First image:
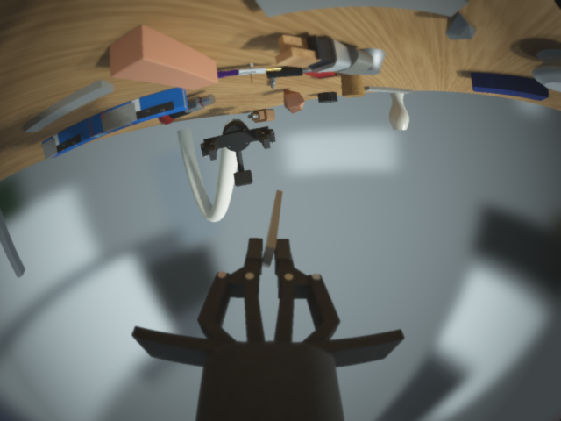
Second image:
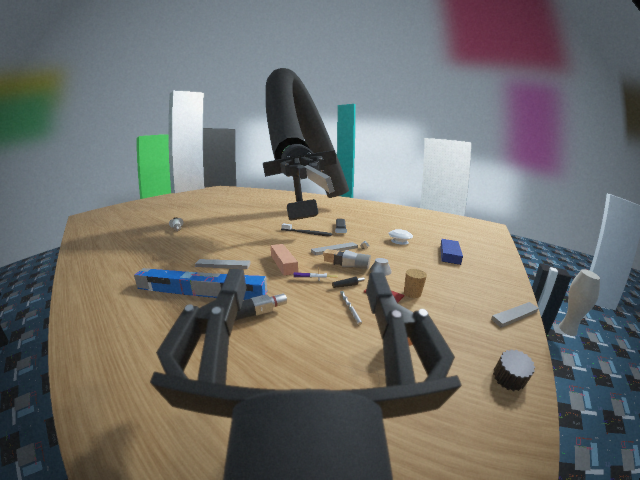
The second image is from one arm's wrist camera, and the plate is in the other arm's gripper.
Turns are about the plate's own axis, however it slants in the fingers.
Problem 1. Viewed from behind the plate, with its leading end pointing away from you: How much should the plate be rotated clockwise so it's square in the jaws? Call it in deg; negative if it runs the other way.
-10
